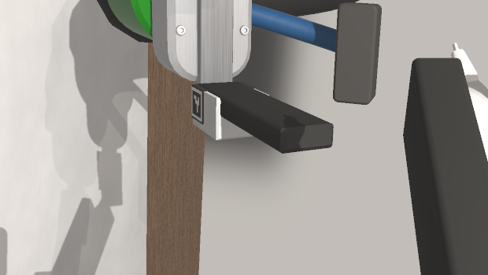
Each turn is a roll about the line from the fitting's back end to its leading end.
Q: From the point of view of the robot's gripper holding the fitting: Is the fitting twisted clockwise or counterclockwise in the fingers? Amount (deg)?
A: Counterclockwise, 18°
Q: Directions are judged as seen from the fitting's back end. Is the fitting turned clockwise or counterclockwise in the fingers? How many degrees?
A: Counterclockwise, 18°
